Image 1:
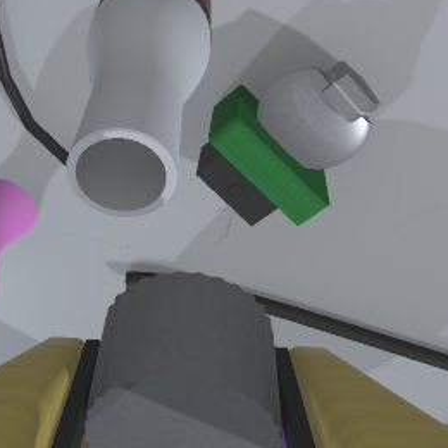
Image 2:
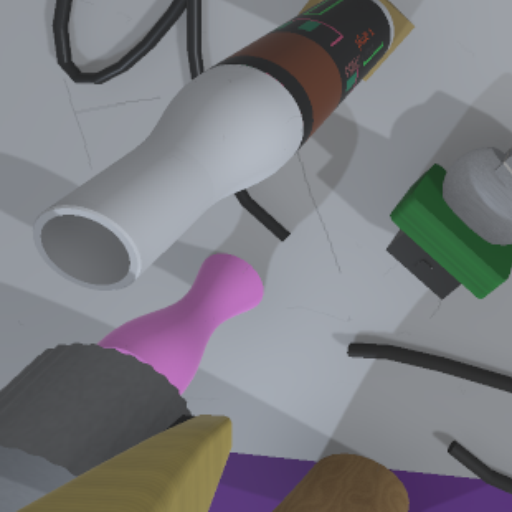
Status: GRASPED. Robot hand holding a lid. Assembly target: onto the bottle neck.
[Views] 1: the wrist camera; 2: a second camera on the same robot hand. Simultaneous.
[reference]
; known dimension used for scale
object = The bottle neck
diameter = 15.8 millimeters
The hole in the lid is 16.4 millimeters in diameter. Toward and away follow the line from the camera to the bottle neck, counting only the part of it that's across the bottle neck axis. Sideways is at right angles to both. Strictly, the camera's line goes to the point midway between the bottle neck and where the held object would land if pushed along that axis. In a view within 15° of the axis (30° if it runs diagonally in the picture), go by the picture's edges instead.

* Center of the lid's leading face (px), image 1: (188, 332)
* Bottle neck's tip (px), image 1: (120, 175)
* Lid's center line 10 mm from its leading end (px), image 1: (183, 412)
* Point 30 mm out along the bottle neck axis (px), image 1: (76, 384)
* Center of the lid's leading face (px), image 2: (112, 401)
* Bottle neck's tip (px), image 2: (85, 251)
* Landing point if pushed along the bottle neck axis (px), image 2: (177, 322)
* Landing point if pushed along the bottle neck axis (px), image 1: (191, 250)
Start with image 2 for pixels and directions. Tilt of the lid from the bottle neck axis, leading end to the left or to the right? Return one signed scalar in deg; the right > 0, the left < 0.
1
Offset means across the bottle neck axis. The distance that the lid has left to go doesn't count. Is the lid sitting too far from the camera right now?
Yes
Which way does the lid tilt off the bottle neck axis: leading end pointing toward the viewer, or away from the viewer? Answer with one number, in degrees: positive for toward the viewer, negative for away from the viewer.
1
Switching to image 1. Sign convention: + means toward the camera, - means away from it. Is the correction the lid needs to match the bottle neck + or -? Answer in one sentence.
The correction is +.
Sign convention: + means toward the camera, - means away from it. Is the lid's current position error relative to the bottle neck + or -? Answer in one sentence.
The error is -.
